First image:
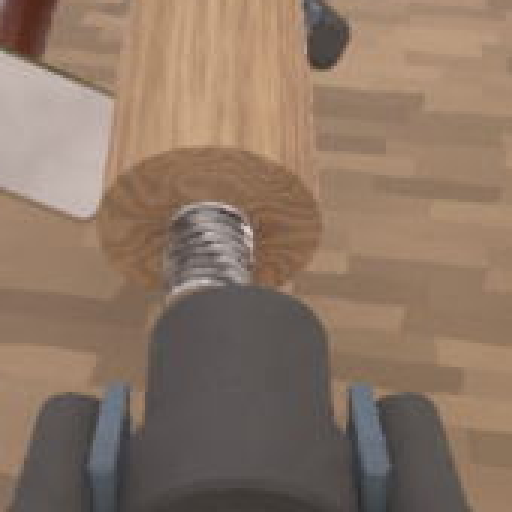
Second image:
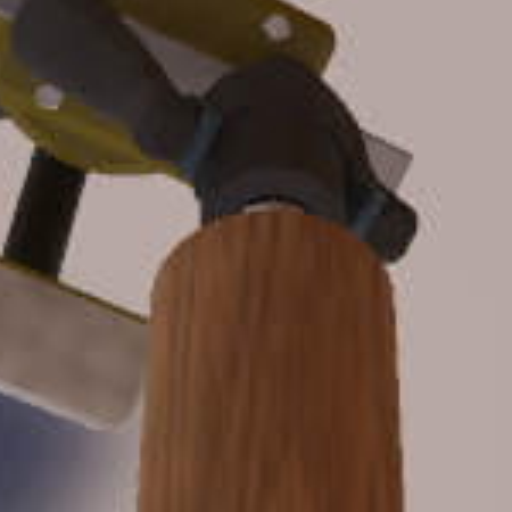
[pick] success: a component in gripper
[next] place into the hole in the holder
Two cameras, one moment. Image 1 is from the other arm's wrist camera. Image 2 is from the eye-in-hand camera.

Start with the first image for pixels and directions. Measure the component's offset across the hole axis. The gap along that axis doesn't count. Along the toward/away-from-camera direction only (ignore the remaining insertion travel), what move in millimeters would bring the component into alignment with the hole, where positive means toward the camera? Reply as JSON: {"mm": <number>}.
{"mm": 5}
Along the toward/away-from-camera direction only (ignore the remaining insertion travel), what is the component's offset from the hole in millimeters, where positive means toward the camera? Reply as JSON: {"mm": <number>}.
{"mm": -5}
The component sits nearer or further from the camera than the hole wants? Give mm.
Further, 5 mm.
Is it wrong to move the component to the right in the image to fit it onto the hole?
No
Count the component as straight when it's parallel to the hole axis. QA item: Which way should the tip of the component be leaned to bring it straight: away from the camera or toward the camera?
The tip should be leaned 4° toward the camera.
